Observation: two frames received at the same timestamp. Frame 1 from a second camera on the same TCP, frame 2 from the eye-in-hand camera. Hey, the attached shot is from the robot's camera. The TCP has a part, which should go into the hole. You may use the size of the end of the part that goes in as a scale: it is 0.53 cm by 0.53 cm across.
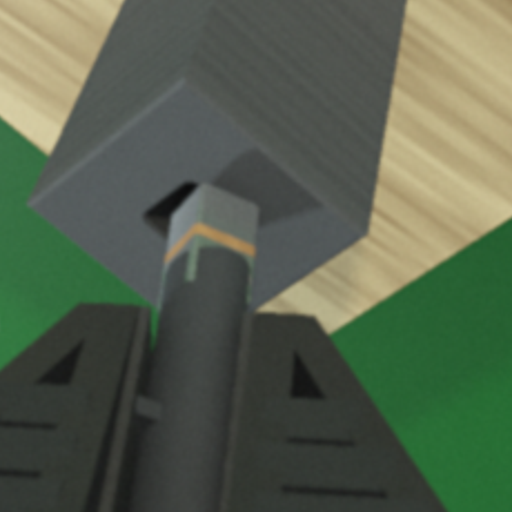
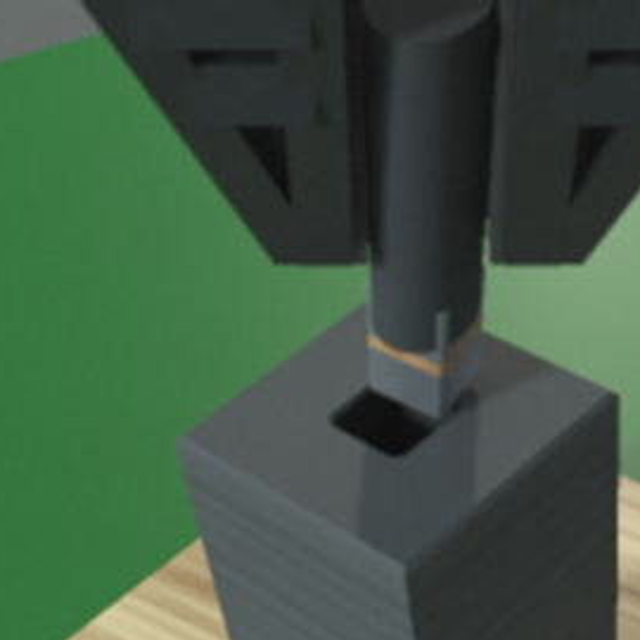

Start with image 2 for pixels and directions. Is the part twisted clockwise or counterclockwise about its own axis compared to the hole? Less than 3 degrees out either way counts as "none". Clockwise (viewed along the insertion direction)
counterclockwise
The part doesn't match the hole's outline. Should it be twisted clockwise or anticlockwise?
clockwise
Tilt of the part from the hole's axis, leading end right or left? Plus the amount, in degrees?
5 degrees left
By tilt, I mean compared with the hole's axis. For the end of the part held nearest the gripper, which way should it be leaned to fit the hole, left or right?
left
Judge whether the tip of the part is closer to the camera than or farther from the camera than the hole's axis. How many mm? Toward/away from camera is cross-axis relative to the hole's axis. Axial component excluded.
2.1 mm farther
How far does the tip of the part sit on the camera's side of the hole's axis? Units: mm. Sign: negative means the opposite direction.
-2.1
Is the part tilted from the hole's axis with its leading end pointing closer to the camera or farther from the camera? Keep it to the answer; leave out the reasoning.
farther
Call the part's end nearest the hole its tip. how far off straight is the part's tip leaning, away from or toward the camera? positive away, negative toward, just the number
+11°
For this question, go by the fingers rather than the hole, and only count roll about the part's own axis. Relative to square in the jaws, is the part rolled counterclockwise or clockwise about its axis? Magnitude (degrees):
31 degrees clockwise
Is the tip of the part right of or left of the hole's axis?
right
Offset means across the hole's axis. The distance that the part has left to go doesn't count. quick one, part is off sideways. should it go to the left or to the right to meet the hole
to the left
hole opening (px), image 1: [193, 222]
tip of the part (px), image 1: [215, 210]
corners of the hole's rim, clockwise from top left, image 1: [142, 217], [190, 180], [245, 226], [196, 261]
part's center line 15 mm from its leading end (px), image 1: [194, 376]
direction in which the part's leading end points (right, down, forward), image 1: [0.05, -0.64, 0.77]
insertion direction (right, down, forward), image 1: [0.15, -0.49, 0.86]
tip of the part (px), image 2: [425, 377]
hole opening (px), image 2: [394, 413]
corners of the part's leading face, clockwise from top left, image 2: [410, 334], [482, 366], [440, 422], [367, 388]
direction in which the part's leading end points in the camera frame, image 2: [0.00, 0.49, 0.87]
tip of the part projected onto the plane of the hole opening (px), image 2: [426, 387]
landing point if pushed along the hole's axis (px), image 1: [217, 203]
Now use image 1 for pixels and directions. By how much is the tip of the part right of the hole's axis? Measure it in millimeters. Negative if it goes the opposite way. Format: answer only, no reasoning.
1.4
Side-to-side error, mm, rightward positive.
1.4 mm
